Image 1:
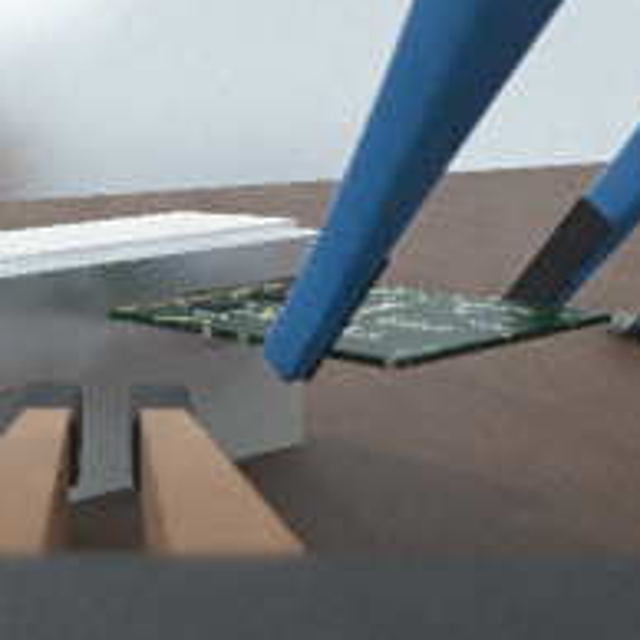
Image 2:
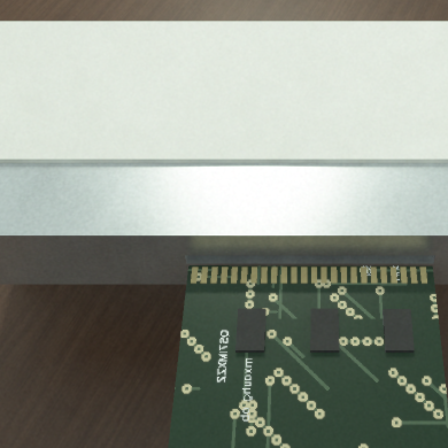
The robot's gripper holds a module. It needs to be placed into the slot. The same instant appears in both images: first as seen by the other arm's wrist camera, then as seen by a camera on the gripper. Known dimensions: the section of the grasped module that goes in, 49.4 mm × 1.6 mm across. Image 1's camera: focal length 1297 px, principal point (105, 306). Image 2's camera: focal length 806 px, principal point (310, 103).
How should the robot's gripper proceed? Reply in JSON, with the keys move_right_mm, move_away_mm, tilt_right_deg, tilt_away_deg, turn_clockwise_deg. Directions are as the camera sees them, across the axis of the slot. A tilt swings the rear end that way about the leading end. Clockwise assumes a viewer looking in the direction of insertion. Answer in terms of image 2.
{"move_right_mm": -0.1, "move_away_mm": 0.2, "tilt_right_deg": 0, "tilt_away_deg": 0, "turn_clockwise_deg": 0}
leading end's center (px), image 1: (214, 297)
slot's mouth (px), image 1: (208, 297)
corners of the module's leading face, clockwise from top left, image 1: (111, 309), (307, 278), (307, 286), (112, 318)
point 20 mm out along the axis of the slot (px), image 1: (277, 307)
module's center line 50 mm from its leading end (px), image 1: (410, 325)
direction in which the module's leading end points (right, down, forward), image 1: [-0.56, -0.10, 0.82]
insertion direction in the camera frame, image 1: [-0.57, -0.10, 0.82]
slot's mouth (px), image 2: (310, 259)
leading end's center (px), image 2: (310, 267)
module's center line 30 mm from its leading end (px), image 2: (310, 416)
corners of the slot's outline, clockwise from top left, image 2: (184, 255), (435, 255), (433, 263), (186, 263)
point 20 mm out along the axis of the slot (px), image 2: (310, 353)
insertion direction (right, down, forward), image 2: [0.00, -0.76, 0.65]
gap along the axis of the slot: 1.9 mm
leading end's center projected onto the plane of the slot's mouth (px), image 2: (310, 259)
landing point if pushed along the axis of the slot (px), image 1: (208, 296)
